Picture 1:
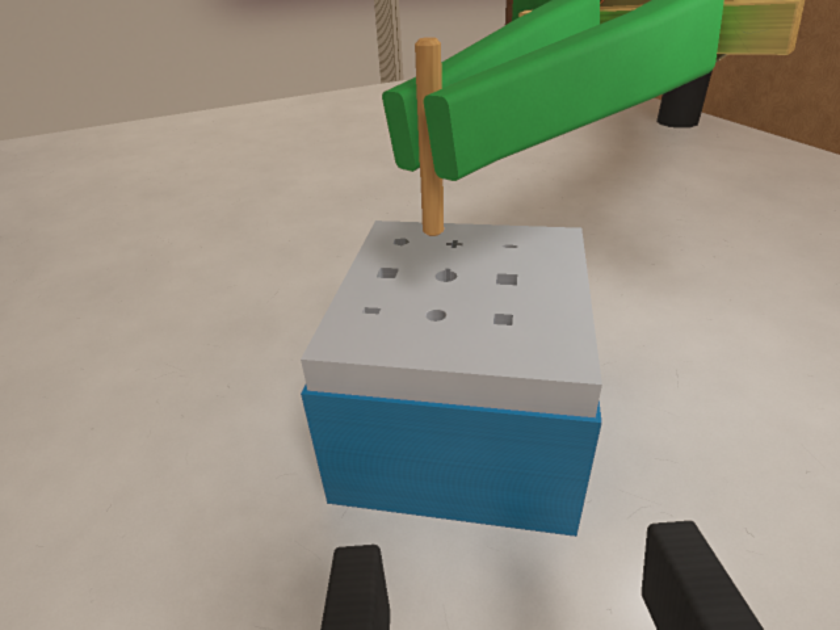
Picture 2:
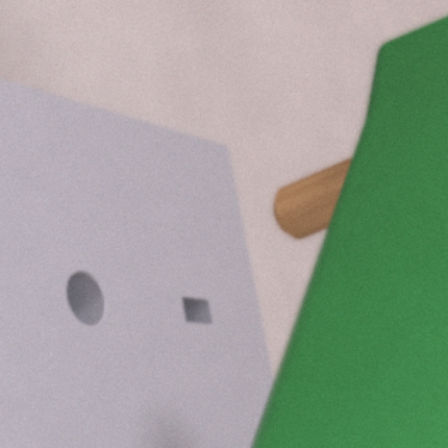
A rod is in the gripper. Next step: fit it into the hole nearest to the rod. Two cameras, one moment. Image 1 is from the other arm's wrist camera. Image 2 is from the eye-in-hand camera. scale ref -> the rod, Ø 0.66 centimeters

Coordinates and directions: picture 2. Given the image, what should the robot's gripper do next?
It's lined up and straight, so guide it straight in.
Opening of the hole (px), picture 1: (435, 314)
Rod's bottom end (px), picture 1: (433, 232)
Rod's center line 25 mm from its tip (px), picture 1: (431, 152)
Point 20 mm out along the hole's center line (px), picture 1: (434, 264)
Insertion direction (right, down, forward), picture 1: [0.05, 0.80, 0.59]
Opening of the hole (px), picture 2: (87, 298)
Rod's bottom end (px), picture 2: (284, 216)
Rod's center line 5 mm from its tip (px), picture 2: (318, 201)
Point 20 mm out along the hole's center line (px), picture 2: (211, 246)
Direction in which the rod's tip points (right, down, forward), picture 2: [-0.84, 0.39, 0.36]
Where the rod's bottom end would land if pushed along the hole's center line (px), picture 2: (86, 298)
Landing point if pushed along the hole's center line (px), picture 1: (436, 314)
